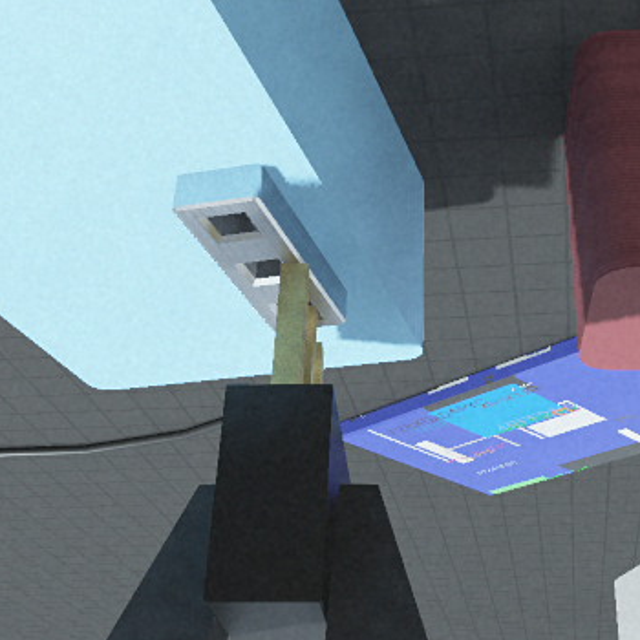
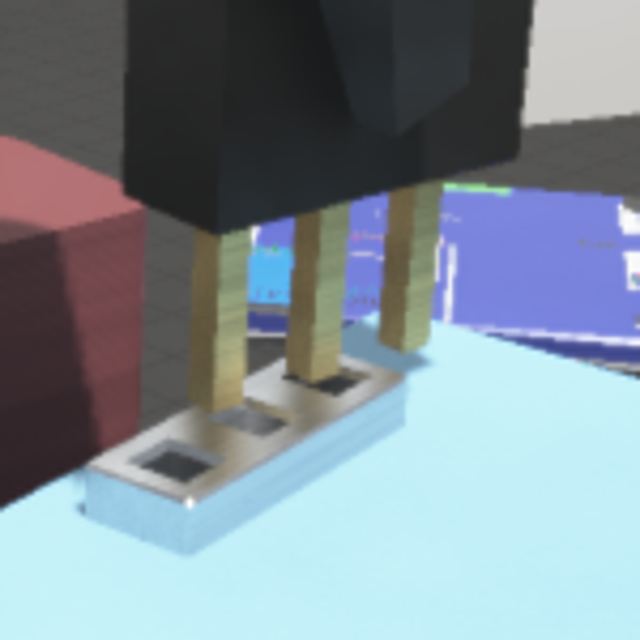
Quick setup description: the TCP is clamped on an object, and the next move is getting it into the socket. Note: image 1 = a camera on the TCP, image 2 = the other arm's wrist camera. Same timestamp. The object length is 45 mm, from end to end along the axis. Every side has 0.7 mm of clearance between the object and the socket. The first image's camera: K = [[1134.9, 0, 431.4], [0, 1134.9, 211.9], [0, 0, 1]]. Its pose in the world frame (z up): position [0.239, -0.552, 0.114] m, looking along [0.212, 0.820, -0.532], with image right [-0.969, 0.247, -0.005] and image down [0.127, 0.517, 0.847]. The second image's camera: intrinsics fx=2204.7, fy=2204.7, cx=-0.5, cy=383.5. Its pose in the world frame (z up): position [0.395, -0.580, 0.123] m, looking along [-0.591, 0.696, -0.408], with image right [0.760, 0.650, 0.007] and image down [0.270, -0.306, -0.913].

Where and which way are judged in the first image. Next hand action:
Roll the object 14.3° counterclockwise, as seen from its back end. Shift the object 5.8 mm left and 10.2 mm to the near side. Then slide it straight in.
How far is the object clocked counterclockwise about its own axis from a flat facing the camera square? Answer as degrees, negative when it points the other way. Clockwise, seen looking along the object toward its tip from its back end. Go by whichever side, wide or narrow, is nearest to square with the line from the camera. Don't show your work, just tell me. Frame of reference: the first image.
+7.3
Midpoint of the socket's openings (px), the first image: (265, 272)
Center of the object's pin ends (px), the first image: (304, 310)
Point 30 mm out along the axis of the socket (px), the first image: (245, 487)
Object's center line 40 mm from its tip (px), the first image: (284, 594)
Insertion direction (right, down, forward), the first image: [0.01, -0.85, 0.53]
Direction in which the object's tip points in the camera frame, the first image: [0.00, -0.85, 0.53]
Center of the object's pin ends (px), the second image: (311, 372)
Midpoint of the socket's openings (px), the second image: (254, 416)
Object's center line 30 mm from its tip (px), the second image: (332, 65)
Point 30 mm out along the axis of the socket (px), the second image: (273, 98)
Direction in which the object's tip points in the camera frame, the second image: [0.00, 0.91, 0.41]
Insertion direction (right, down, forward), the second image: [-0.01, 0.91, 0.41]
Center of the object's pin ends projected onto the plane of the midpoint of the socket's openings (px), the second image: (311, 374)
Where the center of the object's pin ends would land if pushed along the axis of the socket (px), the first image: (304, 309)
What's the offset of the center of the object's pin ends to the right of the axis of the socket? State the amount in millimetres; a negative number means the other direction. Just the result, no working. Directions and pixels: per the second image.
+5.0
